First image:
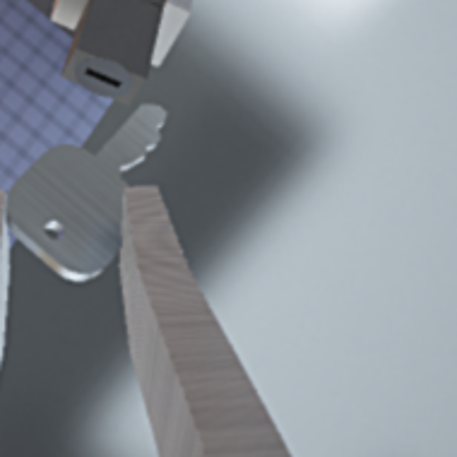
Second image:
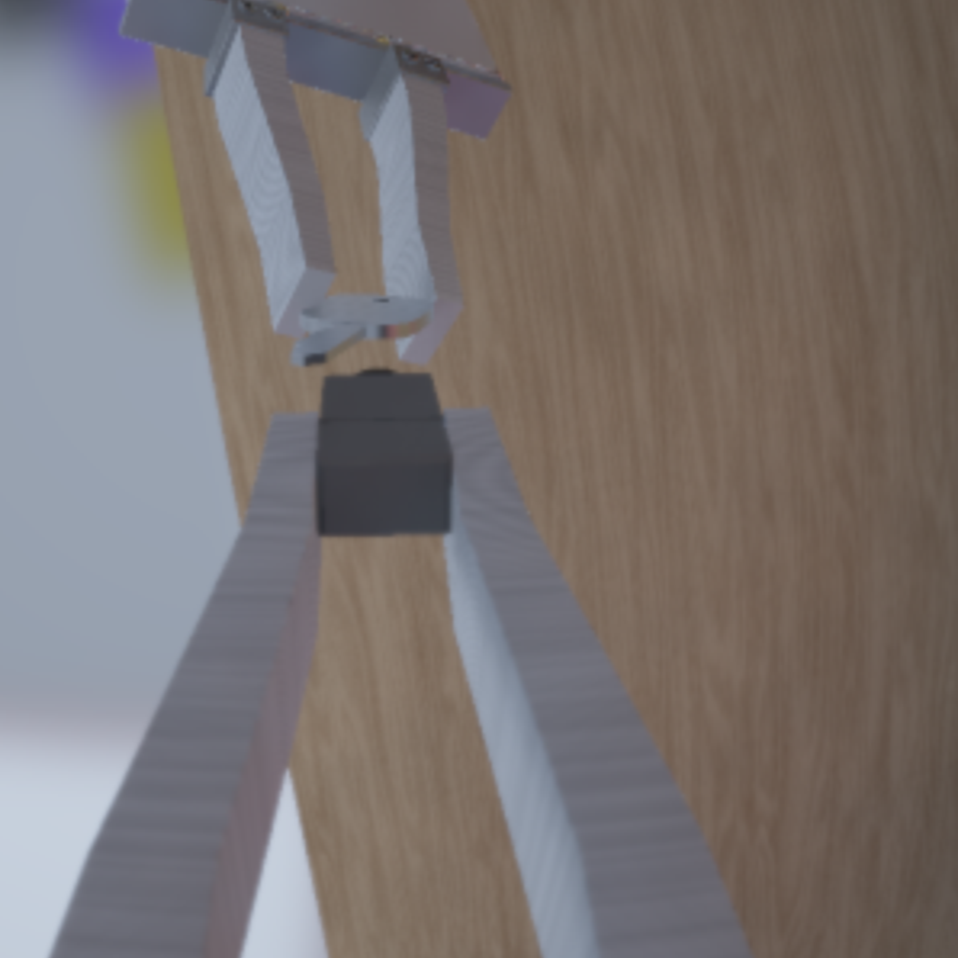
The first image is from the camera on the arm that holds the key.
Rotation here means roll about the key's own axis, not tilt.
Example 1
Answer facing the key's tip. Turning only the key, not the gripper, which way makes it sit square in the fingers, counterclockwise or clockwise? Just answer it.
Clockwise
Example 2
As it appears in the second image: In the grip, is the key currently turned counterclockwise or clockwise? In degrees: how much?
Counterclockwise, 21 degrees
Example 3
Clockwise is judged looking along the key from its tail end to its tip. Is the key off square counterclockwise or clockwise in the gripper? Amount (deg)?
Clockwise, 21 degrees
